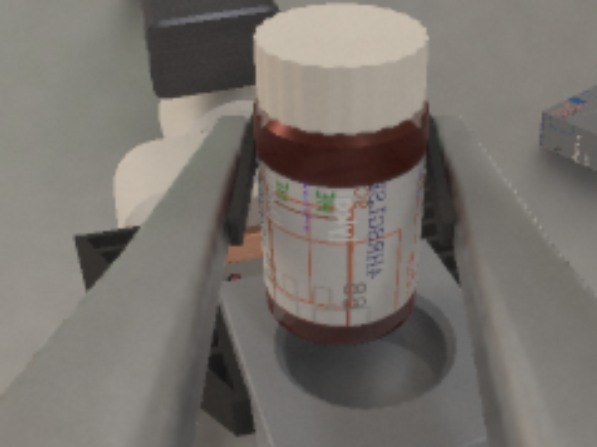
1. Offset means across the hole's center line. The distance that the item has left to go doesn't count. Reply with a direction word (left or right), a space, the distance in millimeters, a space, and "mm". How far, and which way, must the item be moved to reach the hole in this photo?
right 5.5 mm
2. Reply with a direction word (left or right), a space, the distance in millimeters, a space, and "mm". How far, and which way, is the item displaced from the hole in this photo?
left 5.5 mm
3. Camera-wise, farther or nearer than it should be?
Farther
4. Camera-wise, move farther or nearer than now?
Nearer
